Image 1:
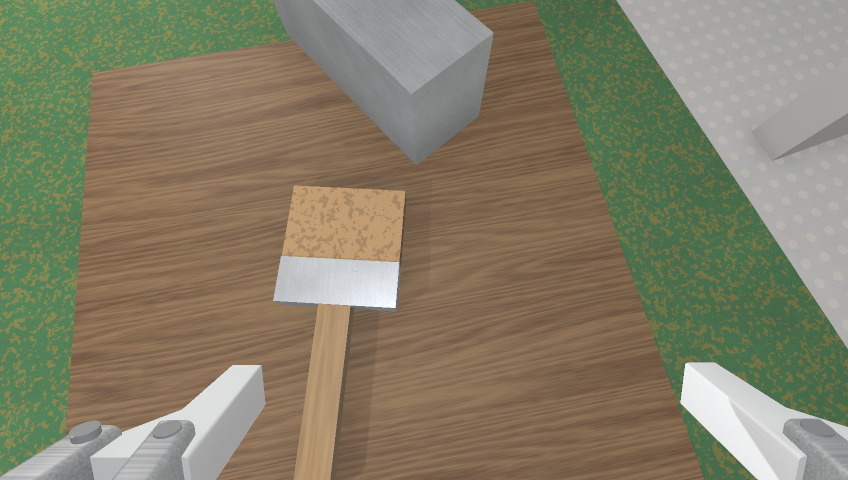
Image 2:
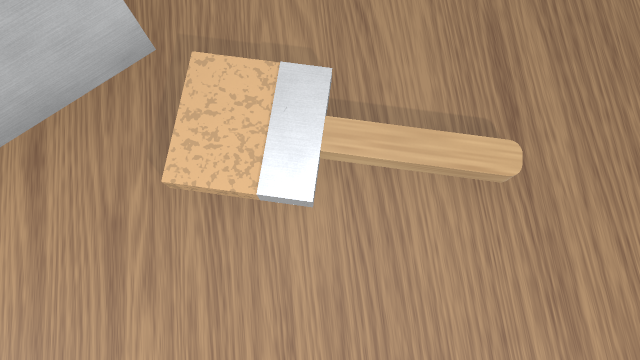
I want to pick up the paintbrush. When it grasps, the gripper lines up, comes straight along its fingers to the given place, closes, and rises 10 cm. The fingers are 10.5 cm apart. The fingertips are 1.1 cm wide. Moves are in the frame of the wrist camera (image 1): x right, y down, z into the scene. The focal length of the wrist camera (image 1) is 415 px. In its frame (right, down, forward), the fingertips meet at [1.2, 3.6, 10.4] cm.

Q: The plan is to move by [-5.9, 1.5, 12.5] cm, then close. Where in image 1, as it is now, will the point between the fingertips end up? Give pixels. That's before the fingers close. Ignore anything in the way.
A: [337, 333]

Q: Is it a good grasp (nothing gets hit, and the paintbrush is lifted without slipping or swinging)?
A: Yes.

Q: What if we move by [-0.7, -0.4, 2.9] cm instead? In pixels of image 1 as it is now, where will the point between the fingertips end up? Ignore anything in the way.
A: [439, 340]

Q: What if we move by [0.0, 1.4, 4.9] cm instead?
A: [457, 375]

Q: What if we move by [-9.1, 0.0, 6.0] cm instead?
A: [224, 331]

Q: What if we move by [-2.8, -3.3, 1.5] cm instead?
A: [369, 251]

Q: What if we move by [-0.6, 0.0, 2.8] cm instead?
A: [441, 354]

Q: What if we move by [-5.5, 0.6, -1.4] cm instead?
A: [226, 433]

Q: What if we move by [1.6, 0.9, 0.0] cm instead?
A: [536, 418]
